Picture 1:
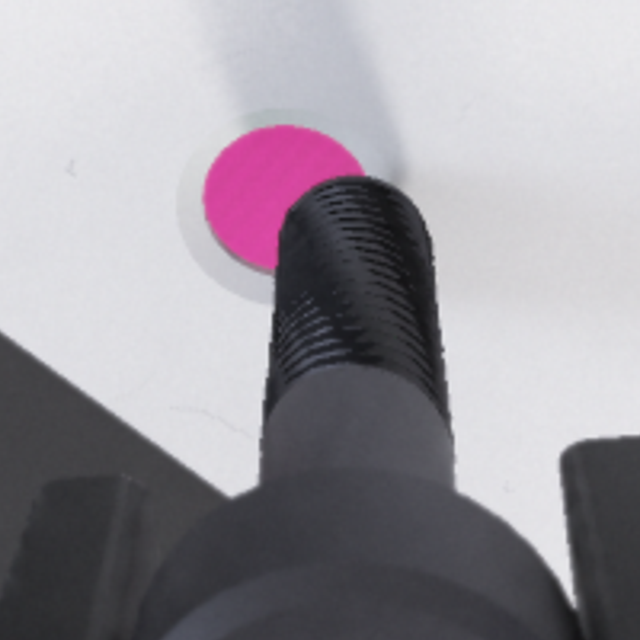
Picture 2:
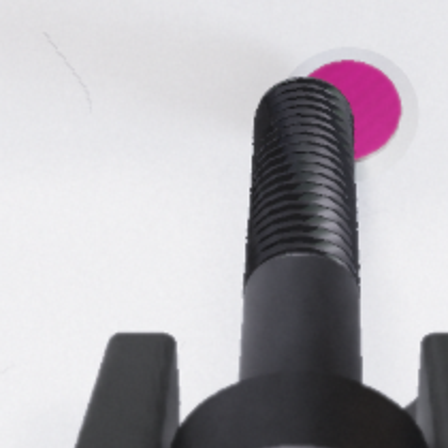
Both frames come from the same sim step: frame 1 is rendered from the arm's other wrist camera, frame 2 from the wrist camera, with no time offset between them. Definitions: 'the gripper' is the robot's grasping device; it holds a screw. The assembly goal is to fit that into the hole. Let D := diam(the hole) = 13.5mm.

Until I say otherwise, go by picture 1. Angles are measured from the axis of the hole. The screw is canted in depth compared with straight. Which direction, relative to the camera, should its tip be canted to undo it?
Toward the camera

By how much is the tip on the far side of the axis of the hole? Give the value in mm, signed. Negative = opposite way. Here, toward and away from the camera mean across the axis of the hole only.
0.7

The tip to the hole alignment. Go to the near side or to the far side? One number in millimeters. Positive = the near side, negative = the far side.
0.7

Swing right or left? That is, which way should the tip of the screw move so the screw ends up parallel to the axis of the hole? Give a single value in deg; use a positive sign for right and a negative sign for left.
0
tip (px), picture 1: [355, 244]
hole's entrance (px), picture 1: [286, 209]
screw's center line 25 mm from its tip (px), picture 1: [356, 387]
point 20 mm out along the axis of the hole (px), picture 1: [279, 347]
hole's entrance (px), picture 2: [346, 116]
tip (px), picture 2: [304, 118]
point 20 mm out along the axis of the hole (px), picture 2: [352, 189]
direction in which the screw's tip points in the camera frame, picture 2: [0.01, -0.67, 0.74]
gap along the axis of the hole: 3.9 mm
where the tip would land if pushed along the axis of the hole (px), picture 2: [303, 105]
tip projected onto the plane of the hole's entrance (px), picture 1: [354, 220]
